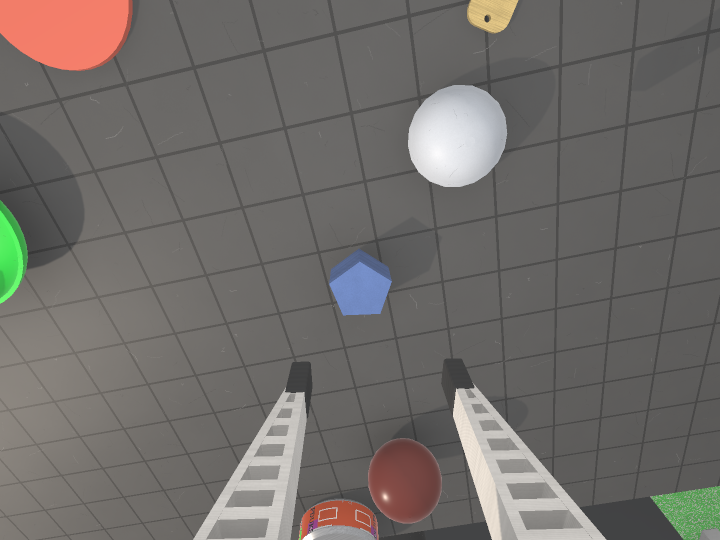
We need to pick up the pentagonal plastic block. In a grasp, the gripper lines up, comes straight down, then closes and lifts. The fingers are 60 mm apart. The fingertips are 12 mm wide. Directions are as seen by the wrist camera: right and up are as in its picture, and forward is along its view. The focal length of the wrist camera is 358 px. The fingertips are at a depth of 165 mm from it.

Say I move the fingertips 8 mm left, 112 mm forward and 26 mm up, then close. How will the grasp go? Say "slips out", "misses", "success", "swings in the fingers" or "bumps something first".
success

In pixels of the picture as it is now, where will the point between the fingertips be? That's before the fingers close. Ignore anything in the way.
(359, 297)

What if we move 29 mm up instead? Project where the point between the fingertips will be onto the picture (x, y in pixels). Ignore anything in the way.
(377, 310)

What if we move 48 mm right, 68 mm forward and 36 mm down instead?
(445, 398)

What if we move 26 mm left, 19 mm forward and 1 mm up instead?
(323, 359)

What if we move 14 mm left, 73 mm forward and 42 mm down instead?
(350, 404)

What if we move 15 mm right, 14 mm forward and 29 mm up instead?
(405, 306)

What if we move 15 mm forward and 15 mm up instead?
(375, 333)

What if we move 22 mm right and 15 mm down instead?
(425, 406)

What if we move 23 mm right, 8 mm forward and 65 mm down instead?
(425, 503)
